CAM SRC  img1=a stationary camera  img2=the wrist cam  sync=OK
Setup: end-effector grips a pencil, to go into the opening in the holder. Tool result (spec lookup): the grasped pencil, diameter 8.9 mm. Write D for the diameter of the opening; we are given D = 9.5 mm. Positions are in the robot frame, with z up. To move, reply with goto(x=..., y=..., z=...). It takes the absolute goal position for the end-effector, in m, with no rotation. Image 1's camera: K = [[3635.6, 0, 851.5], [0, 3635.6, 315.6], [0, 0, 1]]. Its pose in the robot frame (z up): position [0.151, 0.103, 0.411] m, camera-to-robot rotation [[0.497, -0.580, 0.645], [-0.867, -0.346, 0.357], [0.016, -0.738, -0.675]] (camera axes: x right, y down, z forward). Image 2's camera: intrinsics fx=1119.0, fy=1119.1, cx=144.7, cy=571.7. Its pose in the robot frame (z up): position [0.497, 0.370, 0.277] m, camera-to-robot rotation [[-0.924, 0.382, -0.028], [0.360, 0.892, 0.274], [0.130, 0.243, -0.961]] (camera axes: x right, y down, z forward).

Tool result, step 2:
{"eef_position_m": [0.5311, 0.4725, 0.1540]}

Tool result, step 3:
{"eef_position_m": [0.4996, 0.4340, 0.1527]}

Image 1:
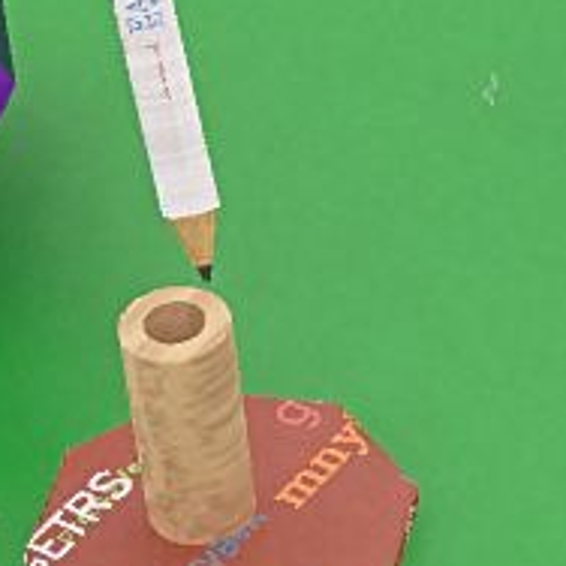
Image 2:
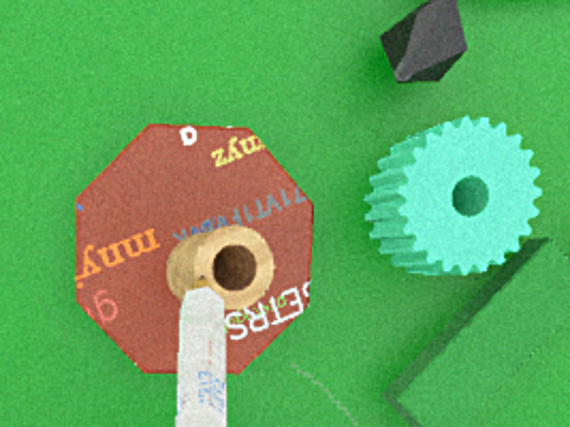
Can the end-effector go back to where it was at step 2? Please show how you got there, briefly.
Now at [0.4996, 0.4340, 0.1527]
Move by [0.0315, 0.0385, 0.0013]
x: 0.4996 + 0.0315 = 0.5311
y: 0.4340 + 0.0385 = 0.4725
z: 0.1527 + 0.0013 = 0.1540
=> goto(x=0.5311, y=0.4725, z=0.1540)
